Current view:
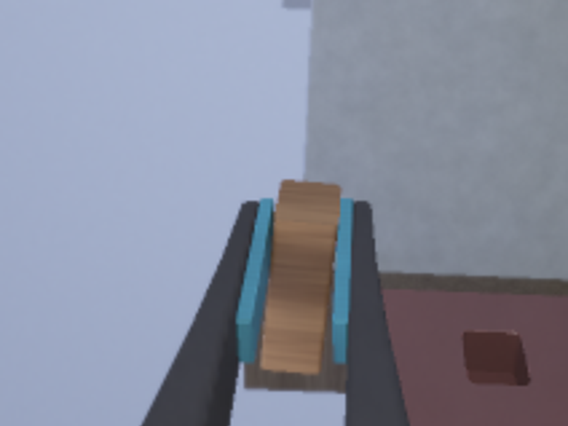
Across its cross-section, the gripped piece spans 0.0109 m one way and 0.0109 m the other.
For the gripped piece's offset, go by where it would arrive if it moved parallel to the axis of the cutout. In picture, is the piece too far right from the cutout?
No
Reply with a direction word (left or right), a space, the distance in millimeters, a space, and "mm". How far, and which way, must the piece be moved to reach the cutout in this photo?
right 38 mm
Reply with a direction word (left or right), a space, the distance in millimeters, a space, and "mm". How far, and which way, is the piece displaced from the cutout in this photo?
left 38 mm
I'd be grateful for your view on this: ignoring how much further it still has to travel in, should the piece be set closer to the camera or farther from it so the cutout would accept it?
farther
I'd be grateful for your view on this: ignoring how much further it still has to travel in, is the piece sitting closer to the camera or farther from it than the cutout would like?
closer
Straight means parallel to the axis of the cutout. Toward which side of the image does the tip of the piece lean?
Left
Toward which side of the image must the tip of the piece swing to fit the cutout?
Right
